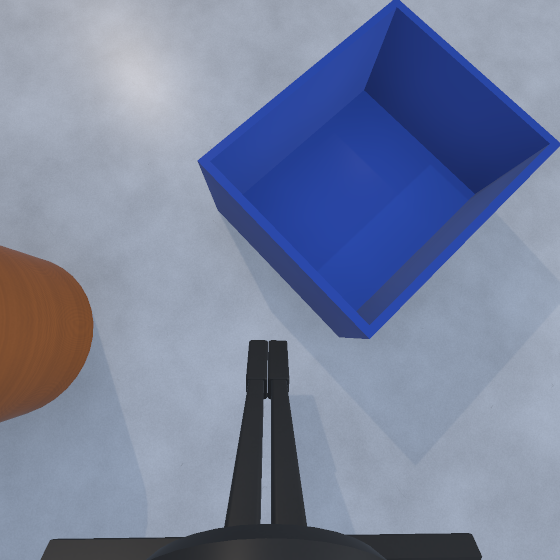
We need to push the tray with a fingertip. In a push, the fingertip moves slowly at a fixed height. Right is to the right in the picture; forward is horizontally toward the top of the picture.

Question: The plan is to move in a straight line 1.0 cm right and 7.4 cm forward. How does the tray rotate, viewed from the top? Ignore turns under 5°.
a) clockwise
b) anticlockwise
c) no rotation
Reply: a
